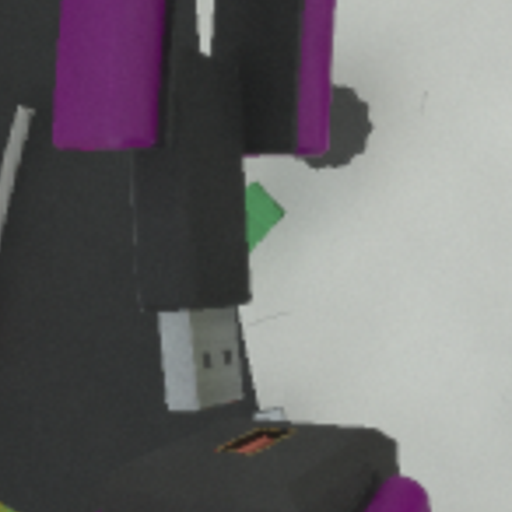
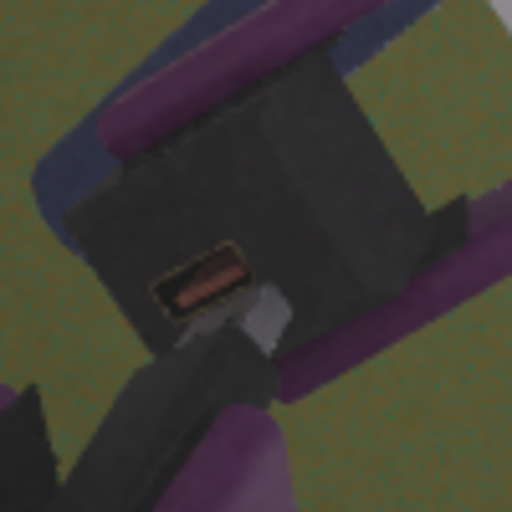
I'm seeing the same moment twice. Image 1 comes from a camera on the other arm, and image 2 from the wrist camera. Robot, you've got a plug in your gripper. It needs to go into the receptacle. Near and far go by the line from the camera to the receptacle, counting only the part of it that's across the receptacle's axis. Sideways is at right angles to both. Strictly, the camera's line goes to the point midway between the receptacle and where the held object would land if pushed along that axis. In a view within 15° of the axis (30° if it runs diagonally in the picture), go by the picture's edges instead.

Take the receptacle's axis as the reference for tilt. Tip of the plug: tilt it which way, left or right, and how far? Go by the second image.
4° to the right
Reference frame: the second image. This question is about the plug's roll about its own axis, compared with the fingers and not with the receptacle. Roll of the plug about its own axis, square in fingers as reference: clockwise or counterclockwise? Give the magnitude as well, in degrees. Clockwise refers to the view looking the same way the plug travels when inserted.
29 degrees counterclockwise
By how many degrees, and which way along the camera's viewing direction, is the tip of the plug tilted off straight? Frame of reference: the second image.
5° toward the camera
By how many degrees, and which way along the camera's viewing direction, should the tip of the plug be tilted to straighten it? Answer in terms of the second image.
5° away from the camera
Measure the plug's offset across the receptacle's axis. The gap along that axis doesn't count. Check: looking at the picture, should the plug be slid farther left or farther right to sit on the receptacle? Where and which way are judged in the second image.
Farther left
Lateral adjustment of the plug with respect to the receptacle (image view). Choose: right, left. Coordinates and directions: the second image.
Left
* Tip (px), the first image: [207, 405]
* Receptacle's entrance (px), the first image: [257, 440]
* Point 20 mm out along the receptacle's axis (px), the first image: [250, 282]
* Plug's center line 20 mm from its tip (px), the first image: [193, 241]
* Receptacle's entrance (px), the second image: [202, 283]
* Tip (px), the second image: [242, 315]
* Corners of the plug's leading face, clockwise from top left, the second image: [192, 319], [270, 278], [295, 310], [216, 349]
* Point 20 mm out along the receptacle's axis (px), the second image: [134, 365]
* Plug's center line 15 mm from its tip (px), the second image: [196, 394]
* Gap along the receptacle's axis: 5 mm
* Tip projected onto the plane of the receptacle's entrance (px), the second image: [257, 294]
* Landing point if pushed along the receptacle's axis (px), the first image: [210, 447]
